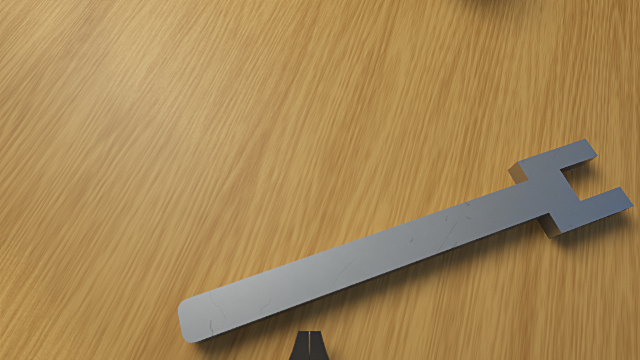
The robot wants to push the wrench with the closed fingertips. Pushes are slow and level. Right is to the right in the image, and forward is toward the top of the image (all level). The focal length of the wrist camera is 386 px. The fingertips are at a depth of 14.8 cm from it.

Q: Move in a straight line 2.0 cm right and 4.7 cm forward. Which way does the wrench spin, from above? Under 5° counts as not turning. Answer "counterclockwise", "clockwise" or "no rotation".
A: clockwise
